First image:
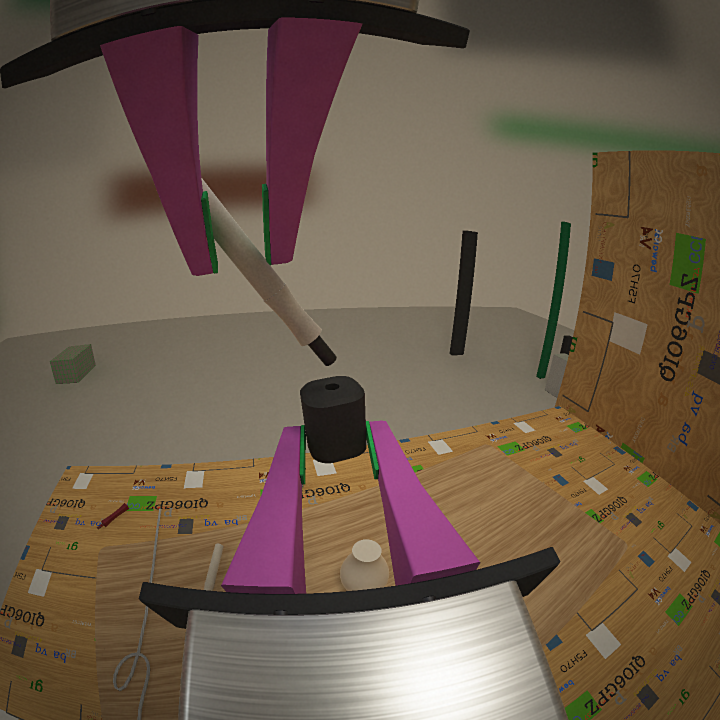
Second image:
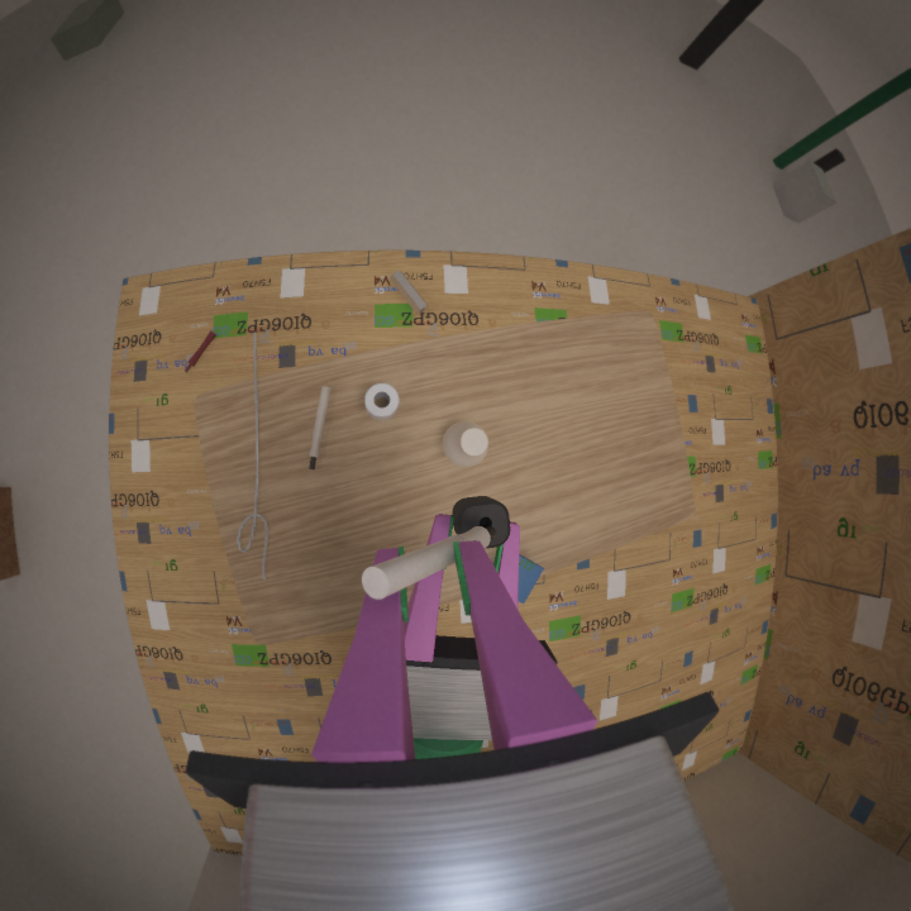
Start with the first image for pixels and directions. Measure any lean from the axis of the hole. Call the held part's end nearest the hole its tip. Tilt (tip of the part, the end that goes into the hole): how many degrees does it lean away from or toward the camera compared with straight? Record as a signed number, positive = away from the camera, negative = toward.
6°
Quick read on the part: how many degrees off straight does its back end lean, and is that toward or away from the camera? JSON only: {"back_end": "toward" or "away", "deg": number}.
{"back_end": "toward", "deg": 6}
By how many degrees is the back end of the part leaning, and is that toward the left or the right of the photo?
32°, toward the left.
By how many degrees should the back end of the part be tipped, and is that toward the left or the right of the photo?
32°, toward the right.
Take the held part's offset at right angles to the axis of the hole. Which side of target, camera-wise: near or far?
Near.
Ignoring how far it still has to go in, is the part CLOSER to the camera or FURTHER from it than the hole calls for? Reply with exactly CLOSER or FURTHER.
CLOSER
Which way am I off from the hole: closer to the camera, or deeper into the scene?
Closer to the camera.
